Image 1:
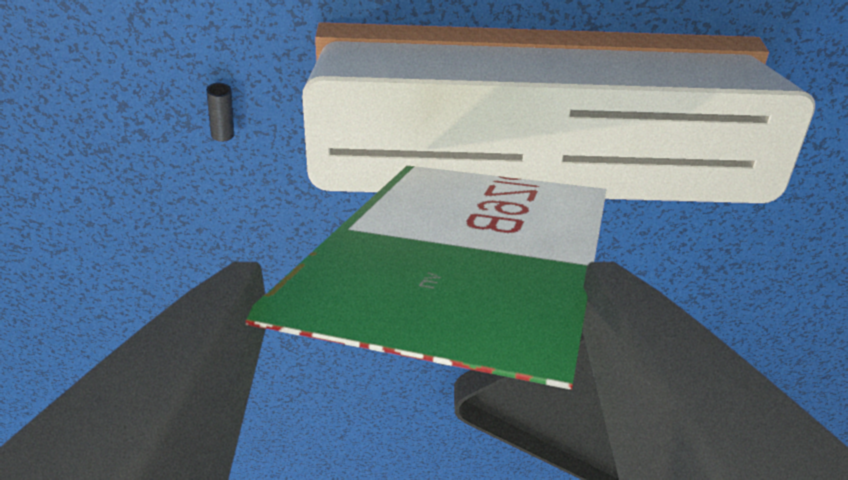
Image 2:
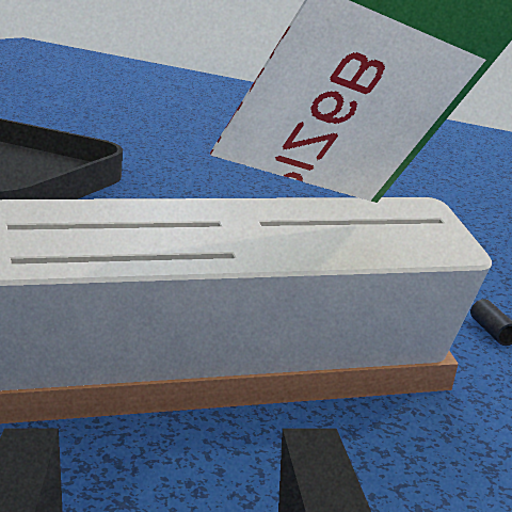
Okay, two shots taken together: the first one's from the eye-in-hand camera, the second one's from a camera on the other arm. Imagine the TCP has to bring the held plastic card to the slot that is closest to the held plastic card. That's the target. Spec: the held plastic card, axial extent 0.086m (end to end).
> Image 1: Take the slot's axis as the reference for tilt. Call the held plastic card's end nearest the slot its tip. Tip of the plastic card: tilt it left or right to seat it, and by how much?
Left by 16°
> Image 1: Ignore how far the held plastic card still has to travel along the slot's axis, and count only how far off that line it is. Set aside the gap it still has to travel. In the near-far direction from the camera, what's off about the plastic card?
It's too far from the camera.
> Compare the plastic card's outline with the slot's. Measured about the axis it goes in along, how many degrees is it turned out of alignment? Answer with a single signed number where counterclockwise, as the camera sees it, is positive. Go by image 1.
+2 degrees
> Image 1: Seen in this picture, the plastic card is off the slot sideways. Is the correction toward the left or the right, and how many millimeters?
Toward the left, 20.1 mm
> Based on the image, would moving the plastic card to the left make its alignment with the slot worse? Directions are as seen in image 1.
No
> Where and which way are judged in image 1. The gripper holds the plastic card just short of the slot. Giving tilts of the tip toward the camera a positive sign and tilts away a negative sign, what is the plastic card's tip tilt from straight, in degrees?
-10°
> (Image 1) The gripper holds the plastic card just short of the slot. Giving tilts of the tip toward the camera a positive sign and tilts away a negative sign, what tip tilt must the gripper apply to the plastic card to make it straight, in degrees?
+10°
